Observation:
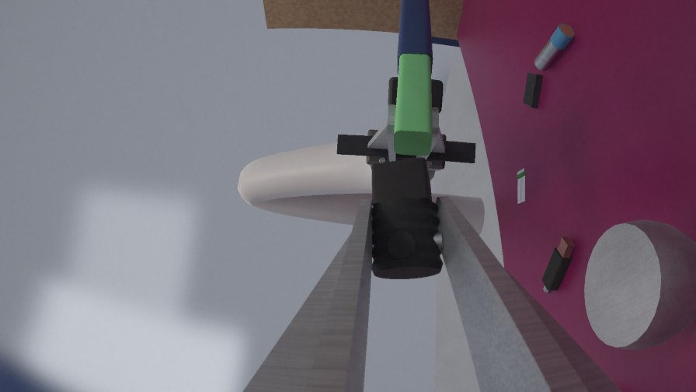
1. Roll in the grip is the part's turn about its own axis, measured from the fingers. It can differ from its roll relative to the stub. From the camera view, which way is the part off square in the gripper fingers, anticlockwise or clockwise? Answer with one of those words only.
anticlockwise

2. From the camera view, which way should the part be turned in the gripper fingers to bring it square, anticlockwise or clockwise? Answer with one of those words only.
clockwise

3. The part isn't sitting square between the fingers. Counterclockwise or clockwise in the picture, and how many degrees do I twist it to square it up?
Clockwise, 11°

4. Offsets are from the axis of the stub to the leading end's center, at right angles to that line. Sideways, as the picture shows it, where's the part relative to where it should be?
Too far left

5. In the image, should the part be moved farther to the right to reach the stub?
Yes

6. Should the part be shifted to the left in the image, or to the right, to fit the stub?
It should be shifted to the right.

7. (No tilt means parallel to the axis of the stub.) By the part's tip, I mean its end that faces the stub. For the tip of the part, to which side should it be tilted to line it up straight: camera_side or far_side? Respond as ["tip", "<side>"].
["tip", "far_side"]

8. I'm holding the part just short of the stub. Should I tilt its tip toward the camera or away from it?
Away from the camera.

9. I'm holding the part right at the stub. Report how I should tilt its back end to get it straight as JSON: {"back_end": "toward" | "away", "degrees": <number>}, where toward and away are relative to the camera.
{"back_end": "toward", "degrees": 6}

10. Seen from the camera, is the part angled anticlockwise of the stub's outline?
Yes

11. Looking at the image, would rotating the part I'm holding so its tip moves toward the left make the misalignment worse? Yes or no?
Yes

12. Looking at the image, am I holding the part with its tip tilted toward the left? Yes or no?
Yes

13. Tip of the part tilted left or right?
Left
